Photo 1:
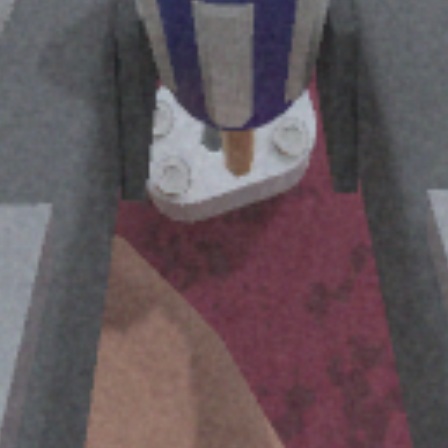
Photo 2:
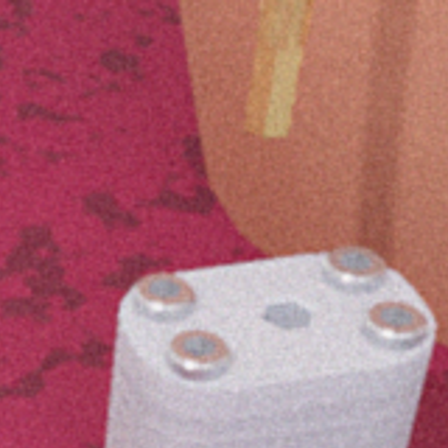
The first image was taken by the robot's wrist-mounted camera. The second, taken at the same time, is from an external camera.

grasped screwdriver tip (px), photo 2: [266, 128]
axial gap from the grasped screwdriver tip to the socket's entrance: 17.5 mm

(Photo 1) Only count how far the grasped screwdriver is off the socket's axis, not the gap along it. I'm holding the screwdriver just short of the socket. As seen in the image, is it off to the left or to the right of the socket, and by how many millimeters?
To the right, 4.4 mm

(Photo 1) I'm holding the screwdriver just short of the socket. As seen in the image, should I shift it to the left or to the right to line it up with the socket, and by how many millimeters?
To the left, 4.4 mm
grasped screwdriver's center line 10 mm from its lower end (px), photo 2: [281, 37]
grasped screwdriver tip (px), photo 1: [239, 162]
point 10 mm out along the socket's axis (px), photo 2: [303, 231]
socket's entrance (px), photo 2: [289, 312]
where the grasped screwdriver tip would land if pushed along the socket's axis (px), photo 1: [239, 178]
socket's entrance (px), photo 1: [215, 136]
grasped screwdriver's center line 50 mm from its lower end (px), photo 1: [237, 98]

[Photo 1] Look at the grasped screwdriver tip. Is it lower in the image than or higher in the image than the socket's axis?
lower

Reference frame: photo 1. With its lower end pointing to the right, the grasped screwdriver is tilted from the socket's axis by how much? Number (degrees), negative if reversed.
0.0
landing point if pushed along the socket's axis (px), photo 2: [244, 271]
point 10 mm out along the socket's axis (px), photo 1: [214, 125]

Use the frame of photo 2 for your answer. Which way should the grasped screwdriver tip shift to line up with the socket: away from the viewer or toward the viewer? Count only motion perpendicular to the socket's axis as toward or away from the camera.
toward

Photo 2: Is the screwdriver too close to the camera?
No.

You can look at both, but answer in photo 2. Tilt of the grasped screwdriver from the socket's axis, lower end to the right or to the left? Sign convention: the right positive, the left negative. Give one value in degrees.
0.0
